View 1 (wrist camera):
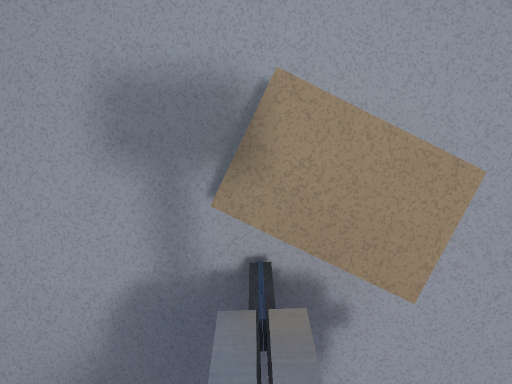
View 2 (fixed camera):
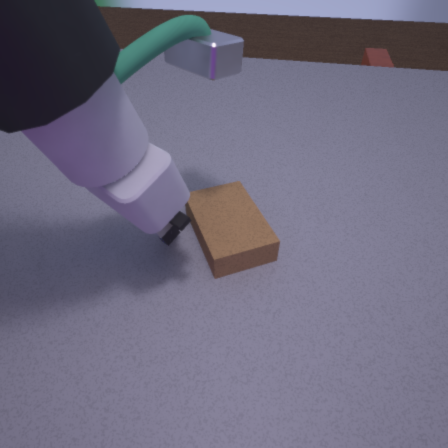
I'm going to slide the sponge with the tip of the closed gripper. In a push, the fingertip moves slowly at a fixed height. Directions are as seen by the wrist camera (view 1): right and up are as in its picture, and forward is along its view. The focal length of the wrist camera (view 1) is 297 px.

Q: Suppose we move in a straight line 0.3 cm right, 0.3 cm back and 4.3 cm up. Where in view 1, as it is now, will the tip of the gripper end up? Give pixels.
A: (266, 186)

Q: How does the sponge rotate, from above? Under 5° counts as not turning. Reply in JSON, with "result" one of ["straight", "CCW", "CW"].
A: {"result": "CW"}

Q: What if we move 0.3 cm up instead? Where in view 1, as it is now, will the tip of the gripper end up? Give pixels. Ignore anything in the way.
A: (260, 268)
